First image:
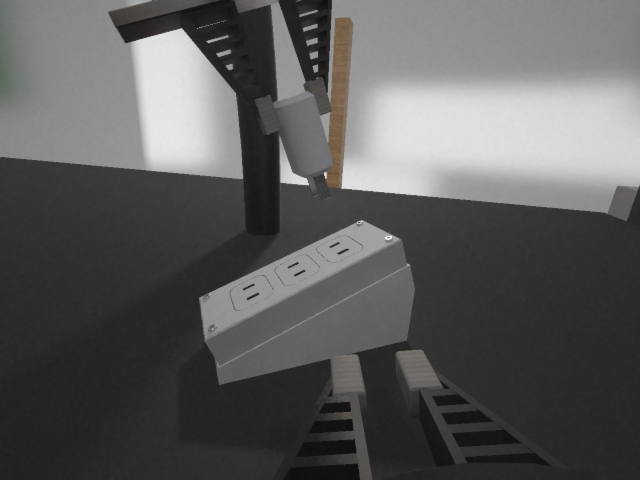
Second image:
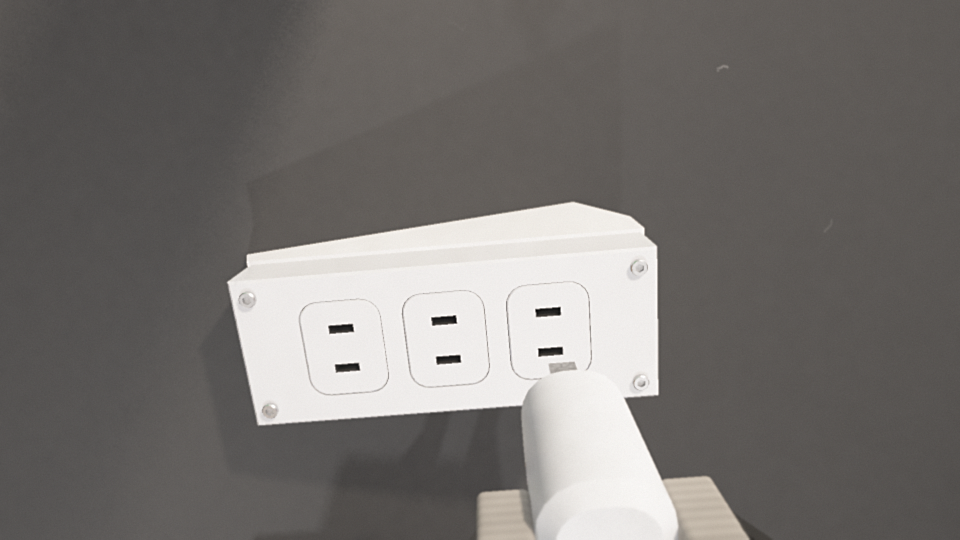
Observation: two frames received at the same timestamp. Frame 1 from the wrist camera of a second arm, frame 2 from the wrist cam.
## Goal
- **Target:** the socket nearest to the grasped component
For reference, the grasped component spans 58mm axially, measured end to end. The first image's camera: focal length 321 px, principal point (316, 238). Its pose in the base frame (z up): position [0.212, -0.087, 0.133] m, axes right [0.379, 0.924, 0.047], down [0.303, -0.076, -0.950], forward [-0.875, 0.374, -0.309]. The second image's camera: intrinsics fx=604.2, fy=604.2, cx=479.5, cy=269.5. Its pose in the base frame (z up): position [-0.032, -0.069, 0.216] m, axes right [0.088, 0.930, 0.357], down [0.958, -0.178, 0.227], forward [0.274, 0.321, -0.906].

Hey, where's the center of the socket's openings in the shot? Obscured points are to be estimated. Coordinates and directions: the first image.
(338, 248)
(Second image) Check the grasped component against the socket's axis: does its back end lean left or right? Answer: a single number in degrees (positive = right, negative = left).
0
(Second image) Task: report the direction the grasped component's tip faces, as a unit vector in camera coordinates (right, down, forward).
[0.01, -0.28, 0.96]
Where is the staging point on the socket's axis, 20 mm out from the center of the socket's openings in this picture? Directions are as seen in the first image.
(330, 221)
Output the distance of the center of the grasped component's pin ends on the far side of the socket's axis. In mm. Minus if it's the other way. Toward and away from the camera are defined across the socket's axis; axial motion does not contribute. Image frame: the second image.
0
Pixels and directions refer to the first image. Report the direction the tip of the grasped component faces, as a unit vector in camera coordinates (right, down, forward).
[0.29, 0.86, 0.42]
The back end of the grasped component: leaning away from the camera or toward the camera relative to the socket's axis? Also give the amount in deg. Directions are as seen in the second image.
0°
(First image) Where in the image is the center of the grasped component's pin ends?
(321, 197)
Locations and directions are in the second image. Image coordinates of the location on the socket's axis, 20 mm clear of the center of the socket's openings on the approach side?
(557, 360)
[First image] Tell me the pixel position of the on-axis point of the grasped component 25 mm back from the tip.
(309, 157)
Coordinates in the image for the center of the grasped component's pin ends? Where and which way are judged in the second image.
(562, 388)
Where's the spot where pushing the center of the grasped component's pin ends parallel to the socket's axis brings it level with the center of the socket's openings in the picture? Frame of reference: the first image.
(337, 248)
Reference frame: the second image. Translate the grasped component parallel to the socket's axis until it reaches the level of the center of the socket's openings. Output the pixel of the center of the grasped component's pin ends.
(547, 331)
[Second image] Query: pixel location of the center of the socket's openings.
(549, 332)
